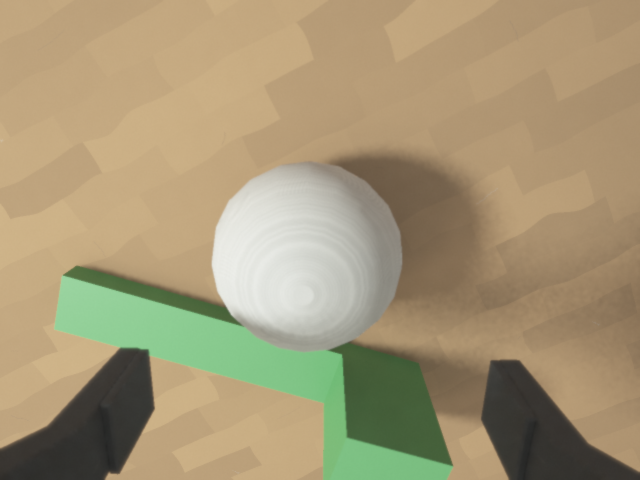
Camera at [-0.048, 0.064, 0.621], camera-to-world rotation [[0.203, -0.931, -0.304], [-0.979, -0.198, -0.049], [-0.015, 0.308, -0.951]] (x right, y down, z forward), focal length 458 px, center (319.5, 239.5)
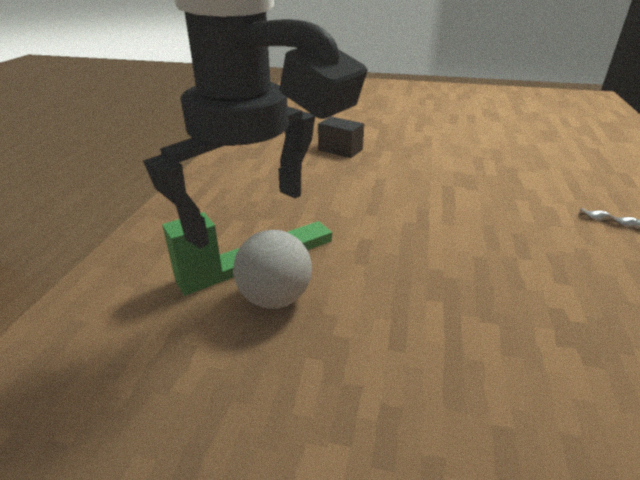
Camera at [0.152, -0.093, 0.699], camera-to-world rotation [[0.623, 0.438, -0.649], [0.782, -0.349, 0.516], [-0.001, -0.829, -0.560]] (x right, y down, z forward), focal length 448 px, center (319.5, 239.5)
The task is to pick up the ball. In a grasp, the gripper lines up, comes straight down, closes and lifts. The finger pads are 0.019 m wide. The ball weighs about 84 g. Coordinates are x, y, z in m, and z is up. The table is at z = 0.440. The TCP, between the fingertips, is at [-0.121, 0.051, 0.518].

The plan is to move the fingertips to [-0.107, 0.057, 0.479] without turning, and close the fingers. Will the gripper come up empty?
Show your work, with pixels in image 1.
Open fingertips: [177, 271] and [439, 279]
Their height above the table: 0.039 m
Way in: clear.
The fingers overlap it by 0.026 m from their tips.
Width at the pads: 0.062 m
Once gripped, the pads press on it about 10° from head-on.
Weight: about 84 g
Center of mass: [307, 255], 0.005 m horizontally from the middle of where it's gripped
The pads can hold that.
Answer: No.
